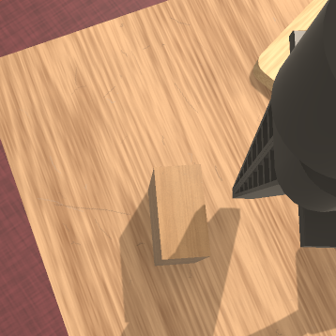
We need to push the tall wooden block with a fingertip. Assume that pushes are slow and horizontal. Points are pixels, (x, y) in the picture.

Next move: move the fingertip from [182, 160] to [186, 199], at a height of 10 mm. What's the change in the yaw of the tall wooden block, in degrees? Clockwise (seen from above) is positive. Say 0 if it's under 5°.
8
